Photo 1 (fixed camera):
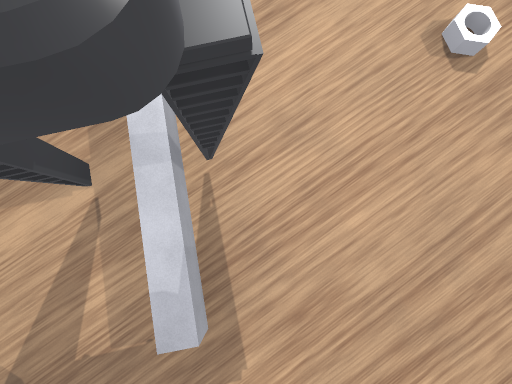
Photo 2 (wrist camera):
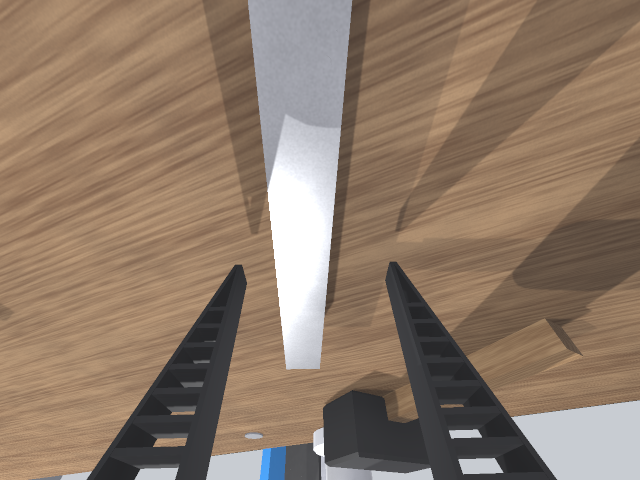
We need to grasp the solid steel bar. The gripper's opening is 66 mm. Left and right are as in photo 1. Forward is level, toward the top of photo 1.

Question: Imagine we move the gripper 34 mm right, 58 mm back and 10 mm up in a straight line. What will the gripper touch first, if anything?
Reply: Nothing
